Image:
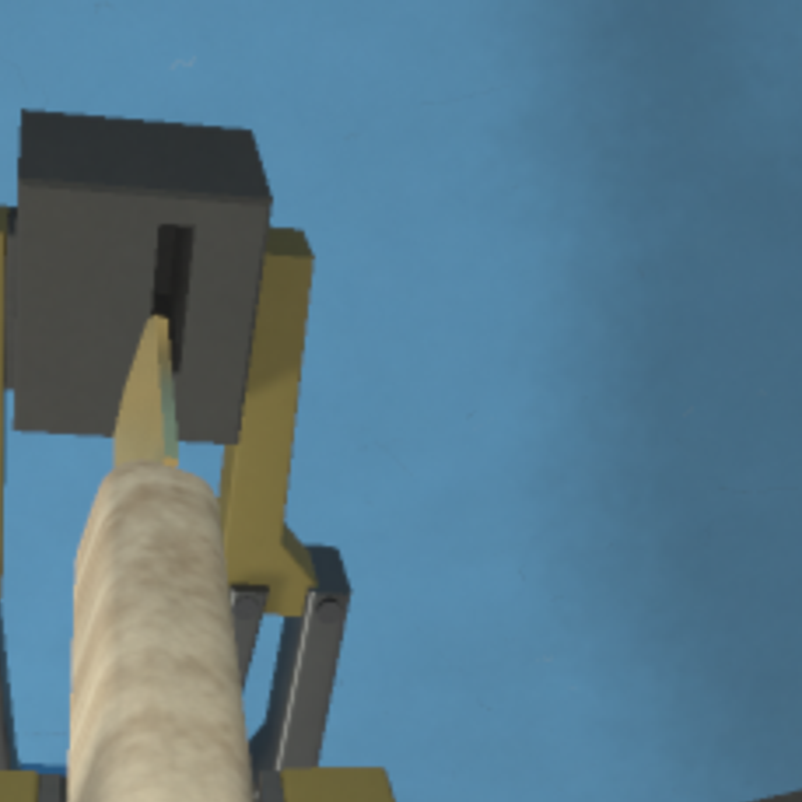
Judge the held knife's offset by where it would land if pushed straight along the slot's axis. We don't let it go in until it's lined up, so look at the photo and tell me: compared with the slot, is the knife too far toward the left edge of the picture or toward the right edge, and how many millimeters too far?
Toward the left edge, 5.2 mm

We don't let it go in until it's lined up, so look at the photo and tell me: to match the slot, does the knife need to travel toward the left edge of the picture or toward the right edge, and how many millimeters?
Toward the right edge, 5.2 mm

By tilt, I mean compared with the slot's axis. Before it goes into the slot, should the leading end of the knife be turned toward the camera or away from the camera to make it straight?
toward

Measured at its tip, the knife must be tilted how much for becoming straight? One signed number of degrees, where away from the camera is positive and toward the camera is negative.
-2.7°

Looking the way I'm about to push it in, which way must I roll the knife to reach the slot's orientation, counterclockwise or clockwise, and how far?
Counterclockwise, 13.9°.
